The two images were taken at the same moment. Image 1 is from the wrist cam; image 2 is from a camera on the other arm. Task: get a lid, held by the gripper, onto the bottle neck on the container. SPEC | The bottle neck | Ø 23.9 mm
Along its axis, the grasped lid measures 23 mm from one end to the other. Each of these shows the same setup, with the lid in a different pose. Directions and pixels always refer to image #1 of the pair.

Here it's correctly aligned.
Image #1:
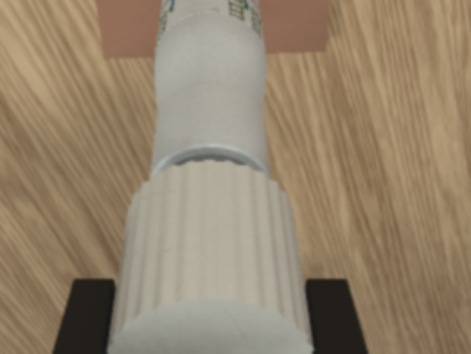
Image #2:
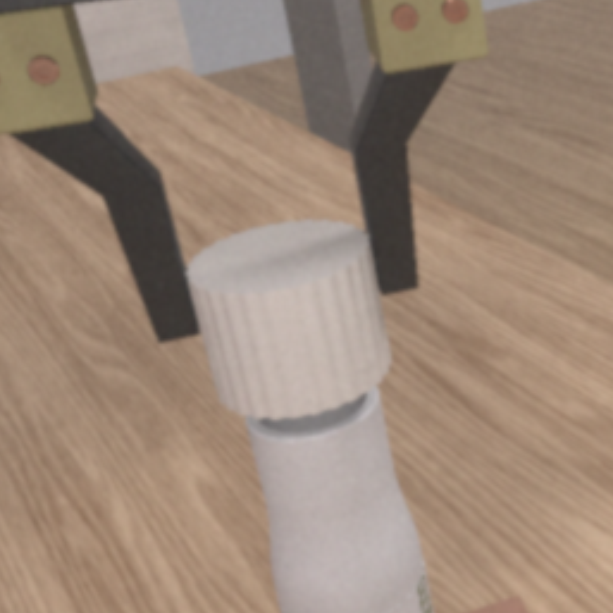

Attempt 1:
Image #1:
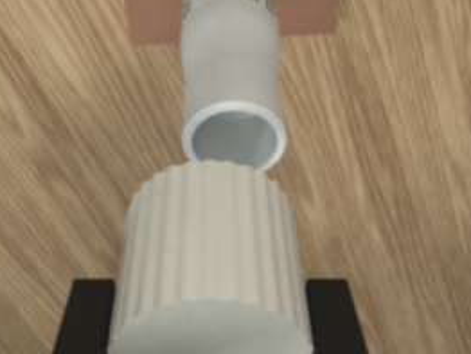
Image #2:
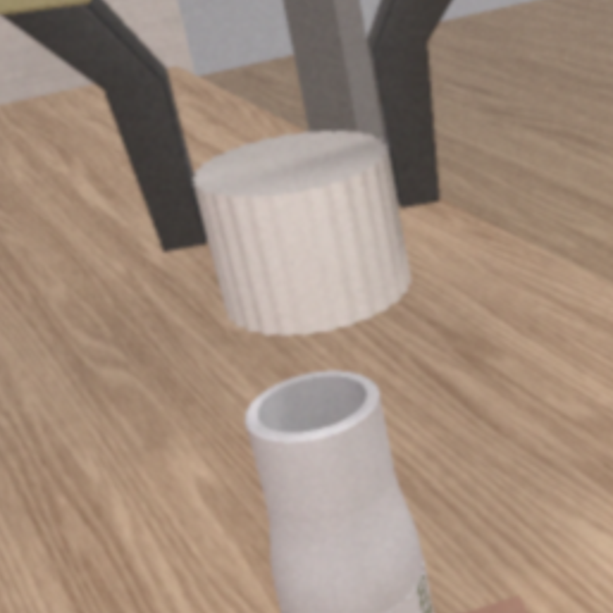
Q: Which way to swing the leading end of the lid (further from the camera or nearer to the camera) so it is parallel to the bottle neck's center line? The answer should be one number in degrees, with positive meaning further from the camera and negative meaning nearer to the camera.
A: 0

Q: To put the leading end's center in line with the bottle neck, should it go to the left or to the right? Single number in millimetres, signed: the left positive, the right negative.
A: -5
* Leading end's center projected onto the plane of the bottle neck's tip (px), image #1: [210, 122]
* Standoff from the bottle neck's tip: 24 mm
